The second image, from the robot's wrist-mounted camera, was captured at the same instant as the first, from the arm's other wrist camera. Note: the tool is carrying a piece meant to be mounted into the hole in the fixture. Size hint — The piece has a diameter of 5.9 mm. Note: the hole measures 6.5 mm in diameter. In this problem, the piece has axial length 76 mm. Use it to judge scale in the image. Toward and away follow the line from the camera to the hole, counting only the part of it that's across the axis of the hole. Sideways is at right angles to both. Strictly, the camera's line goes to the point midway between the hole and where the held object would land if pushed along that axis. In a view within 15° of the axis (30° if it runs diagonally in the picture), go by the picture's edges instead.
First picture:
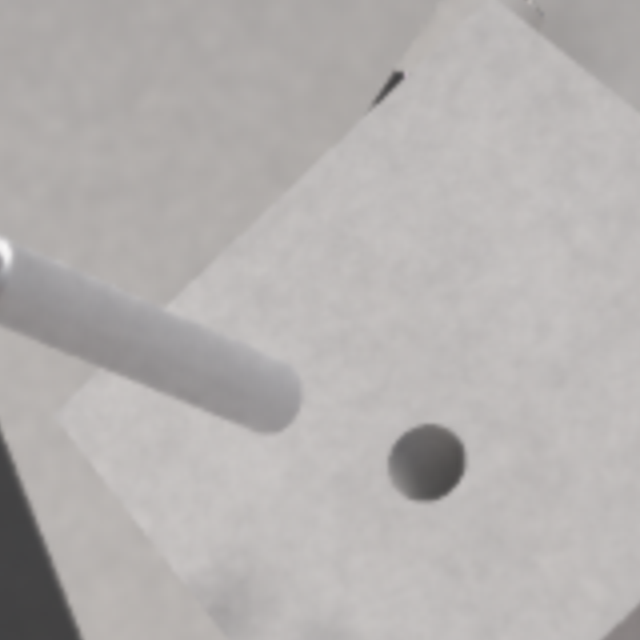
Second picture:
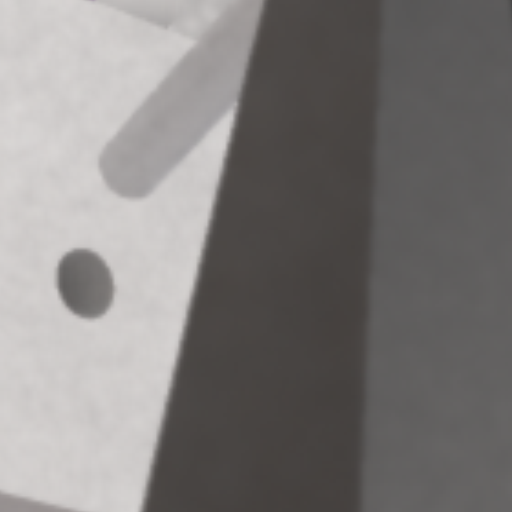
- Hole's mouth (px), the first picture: (426,462)
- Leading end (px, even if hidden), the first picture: (276,399)
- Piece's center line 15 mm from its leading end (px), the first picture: (150,345)
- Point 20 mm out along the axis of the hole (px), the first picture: (314,360)
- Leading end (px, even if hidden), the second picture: (127,170)
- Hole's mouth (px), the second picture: (85,283)
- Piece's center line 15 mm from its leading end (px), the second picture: (197,93)
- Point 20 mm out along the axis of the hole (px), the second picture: (219,212)
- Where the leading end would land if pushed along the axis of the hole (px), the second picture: (48,215)
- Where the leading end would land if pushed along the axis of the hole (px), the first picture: (345,459)

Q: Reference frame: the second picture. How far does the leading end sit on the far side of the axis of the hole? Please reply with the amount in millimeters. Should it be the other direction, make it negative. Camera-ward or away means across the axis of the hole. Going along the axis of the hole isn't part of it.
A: -0.5

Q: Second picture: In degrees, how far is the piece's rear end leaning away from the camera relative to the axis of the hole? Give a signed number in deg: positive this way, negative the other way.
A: -8

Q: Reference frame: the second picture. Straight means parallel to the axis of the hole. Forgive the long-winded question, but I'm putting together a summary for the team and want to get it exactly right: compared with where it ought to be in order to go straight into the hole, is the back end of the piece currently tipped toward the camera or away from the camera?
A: Toward

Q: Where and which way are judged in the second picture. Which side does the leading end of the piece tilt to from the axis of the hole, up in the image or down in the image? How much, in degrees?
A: 10° down

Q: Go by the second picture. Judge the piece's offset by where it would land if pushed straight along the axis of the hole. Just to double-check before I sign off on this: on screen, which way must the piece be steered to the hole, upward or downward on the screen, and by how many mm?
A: Downward, 6.9 mm

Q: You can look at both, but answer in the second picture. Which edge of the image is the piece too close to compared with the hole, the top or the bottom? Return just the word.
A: top

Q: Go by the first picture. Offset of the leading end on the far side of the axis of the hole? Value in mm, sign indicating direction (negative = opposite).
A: 5.5
